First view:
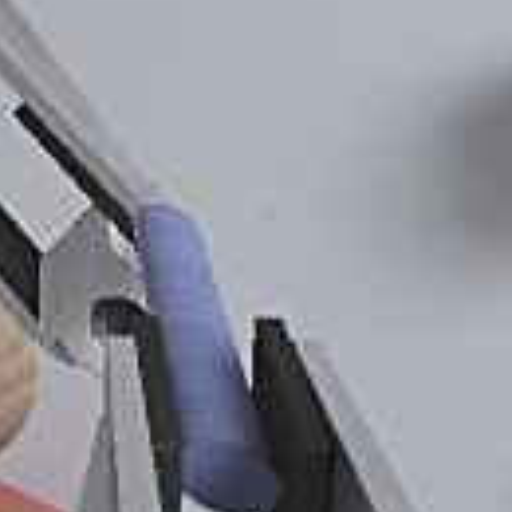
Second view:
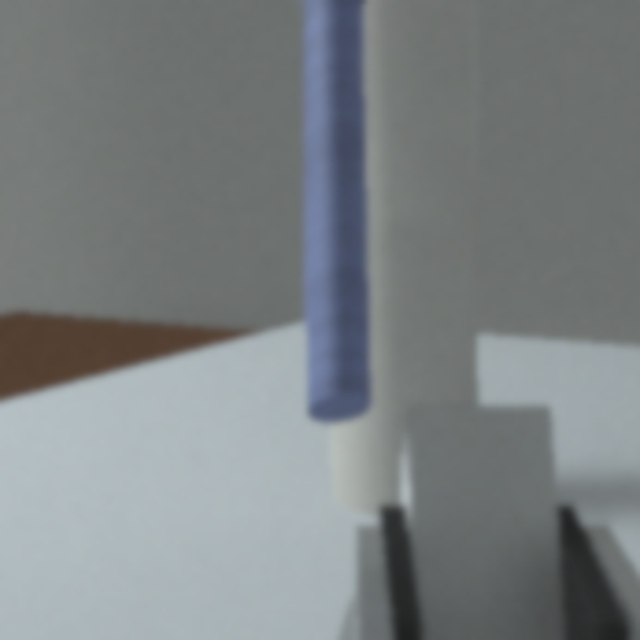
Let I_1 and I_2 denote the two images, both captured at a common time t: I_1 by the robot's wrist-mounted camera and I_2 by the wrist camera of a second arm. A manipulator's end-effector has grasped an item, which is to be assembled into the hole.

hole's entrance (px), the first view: x=124, y=330
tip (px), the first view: x=167, y=230
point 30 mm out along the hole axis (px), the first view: x=141, y=440
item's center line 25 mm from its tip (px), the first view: x=183, y=298
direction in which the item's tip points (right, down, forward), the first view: [0.00, -0.22, 0.98]
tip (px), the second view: x=338, y=409
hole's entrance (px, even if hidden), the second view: x=472, y=433
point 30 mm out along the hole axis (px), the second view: x=462, y=150
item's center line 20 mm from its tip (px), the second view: x=336, y=208
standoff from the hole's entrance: 0.6 mm
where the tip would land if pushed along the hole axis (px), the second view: x=338, y=414
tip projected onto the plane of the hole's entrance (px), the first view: x=167, y=228
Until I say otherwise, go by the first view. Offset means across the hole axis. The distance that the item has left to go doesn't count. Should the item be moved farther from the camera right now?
Yes
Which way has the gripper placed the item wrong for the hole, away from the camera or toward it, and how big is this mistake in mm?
Toward the camera, 11.2 mm.
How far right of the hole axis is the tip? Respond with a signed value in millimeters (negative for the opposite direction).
7.1
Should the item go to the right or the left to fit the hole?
It should go to the left.
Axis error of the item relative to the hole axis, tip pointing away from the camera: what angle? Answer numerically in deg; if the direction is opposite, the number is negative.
1.9
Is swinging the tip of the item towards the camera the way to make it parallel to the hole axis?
yes
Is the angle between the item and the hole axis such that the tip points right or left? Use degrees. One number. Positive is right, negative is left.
0.5
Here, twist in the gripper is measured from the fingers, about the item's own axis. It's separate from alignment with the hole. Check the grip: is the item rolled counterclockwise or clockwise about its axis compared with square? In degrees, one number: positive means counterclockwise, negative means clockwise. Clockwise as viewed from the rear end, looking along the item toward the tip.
-24.4
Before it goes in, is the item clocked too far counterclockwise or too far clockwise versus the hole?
counterclockwise
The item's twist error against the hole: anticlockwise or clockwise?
The twist error is anticlockwise.
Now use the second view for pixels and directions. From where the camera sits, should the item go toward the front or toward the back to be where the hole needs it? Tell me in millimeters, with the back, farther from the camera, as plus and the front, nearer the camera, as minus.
+5.4 mm
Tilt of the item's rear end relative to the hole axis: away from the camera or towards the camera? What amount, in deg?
1.9° towards
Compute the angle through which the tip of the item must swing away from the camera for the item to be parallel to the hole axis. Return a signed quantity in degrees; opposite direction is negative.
-1.9
